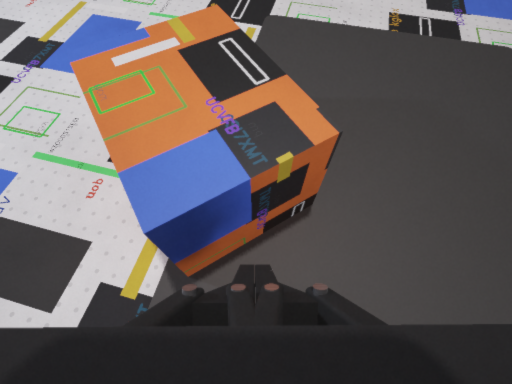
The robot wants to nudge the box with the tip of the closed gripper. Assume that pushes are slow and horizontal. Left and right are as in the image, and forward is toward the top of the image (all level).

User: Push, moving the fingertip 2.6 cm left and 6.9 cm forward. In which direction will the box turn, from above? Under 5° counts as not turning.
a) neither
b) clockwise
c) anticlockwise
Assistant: a
